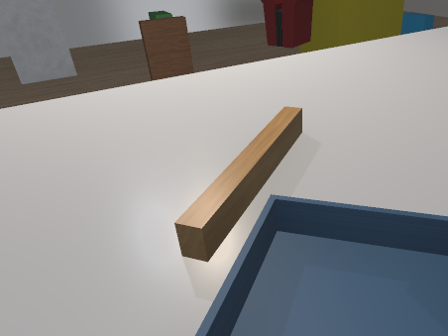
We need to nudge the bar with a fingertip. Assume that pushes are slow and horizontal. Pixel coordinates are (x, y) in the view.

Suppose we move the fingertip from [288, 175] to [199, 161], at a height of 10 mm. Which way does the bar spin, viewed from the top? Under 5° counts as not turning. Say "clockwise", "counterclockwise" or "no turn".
clockwise
